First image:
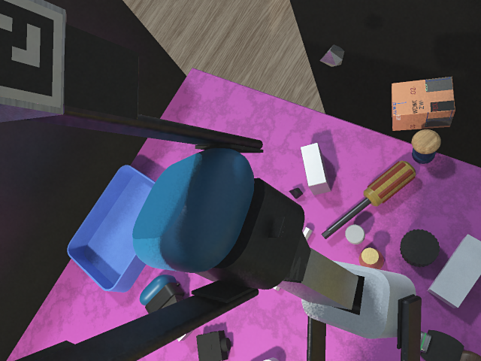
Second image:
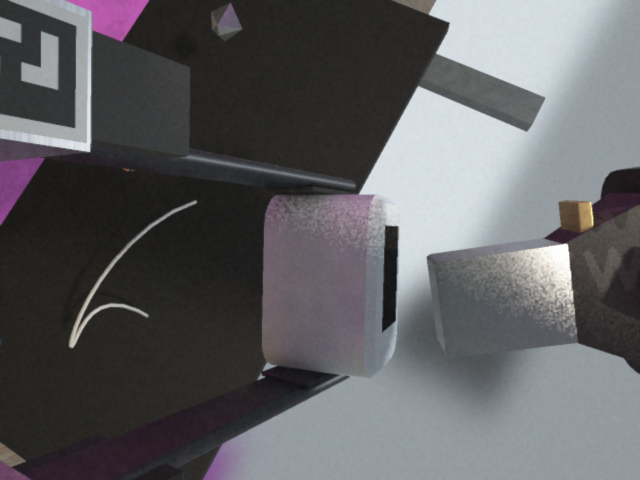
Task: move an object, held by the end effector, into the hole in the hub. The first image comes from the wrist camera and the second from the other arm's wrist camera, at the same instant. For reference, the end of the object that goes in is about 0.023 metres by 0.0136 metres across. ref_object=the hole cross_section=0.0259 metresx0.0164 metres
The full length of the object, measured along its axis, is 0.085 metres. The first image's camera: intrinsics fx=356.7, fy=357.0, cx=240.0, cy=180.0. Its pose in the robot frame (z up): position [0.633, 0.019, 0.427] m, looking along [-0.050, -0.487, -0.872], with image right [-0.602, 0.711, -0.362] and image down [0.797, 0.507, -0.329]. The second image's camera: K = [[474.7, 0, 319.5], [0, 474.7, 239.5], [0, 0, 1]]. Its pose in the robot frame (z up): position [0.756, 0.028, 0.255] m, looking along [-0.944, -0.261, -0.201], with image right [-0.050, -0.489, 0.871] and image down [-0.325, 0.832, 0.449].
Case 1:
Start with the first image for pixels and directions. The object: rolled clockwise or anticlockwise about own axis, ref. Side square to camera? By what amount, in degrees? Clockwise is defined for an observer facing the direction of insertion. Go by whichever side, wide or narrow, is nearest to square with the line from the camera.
17 degrees anticlockwise
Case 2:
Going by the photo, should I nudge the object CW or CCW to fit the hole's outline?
Nudge it 6° CW.
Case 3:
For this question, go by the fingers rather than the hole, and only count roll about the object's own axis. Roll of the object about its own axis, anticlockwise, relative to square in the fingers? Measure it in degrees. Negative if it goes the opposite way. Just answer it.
+11
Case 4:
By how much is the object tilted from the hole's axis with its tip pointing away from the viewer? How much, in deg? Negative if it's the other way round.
-8
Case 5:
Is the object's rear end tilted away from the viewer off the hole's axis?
yes
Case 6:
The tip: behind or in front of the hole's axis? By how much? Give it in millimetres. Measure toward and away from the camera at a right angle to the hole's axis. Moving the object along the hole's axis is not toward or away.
6.1 mm in front
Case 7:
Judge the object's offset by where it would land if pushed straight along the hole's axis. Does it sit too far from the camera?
No.
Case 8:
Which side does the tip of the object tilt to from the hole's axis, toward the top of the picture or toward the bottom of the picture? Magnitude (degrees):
17 degrees down
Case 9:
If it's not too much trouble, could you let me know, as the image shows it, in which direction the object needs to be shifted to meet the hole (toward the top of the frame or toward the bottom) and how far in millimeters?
Toward the top of the frame, 0.9 mm
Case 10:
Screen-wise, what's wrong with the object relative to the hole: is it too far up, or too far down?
It's too far down on the screen.
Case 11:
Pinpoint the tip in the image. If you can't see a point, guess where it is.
[333, 290]
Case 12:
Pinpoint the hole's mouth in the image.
[336, 288]
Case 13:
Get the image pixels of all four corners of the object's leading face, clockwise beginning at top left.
[318, 274], [358, 278], [351, 309], [311, 302]
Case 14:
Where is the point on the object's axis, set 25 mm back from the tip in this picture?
[293, 268]
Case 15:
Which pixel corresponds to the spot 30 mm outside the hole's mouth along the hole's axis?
[295, 285]
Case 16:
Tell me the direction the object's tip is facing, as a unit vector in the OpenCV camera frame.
[0.76, 0.49, 0.43]
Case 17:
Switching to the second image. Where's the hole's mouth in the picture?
[390, 276]
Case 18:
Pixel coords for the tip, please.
[435, 304]
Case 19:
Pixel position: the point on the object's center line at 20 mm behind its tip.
[518, 293]
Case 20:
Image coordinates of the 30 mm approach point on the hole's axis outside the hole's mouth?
[517, 284]
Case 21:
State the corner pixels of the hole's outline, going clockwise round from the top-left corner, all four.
[384, 225], [398, 226], [395, 321], [381, 333]
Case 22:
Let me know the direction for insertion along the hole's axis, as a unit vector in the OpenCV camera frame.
[-0.93, -0.03, 0.35]
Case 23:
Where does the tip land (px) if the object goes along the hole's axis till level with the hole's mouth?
[390, 300]
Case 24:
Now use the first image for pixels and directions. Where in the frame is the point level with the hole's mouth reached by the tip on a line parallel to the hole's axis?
[348, 292]
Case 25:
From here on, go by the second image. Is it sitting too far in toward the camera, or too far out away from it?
Too far out away from it
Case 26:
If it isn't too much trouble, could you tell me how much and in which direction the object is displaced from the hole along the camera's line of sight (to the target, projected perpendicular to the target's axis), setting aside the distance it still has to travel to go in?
0.8 mm away from the camera
